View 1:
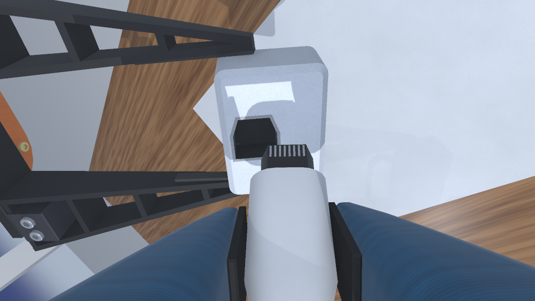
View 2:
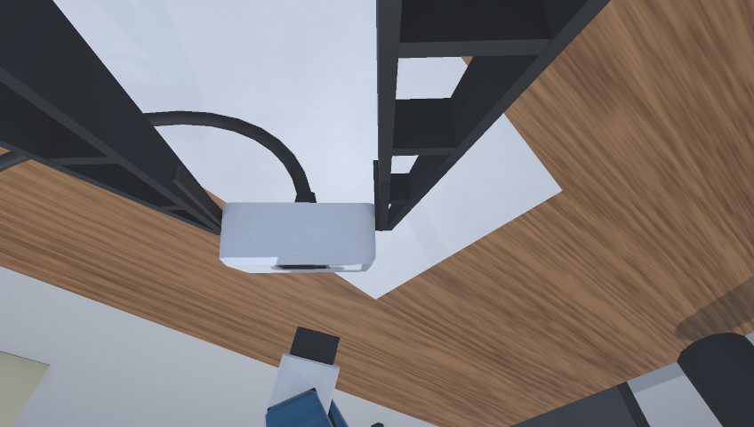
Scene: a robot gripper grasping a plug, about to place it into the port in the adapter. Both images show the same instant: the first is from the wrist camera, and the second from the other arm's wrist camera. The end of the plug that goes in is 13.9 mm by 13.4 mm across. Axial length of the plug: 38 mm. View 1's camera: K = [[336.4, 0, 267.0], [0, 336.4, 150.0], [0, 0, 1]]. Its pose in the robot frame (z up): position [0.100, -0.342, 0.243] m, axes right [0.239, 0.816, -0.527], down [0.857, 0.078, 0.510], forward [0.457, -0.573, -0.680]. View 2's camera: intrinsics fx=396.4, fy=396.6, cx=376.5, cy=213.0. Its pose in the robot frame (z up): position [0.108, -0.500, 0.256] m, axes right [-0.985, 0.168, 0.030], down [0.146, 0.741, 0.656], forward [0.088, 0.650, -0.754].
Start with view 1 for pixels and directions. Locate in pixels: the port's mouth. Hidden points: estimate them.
(255, 138)
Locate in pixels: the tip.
(287, 161)
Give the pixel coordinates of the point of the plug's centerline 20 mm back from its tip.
(288, 231)
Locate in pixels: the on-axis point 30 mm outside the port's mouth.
(260, 202)
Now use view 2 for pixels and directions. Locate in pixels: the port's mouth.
(303, 267)
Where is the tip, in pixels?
(320, 332)
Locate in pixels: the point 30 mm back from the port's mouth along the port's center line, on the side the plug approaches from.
(301, 365)
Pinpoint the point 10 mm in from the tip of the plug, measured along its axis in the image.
(311, 363)
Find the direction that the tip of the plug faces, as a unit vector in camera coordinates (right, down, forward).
[0.24, -0.91, 0.33]
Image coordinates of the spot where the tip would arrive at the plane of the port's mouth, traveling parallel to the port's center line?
(321, 269)
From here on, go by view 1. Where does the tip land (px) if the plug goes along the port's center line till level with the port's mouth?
(279, 123)
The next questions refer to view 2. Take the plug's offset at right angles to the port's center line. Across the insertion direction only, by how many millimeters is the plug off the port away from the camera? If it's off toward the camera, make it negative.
+7 mm
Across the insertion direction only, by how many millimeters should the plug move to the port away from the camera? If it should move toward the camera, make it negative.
-7 mm
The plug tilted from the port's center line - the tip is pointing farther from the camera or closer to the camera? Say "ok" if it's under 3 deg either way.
Farther
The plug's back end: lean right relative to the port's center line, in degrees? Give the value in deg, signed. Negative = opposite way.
-16
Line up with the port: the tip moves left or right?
Left
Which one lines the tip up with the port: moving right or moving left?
Left
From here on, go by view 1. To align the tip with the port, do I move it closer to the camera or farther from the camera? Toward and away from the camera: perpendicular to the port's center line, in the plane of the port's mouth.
Farther
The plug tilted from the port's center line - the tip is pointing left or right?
Right
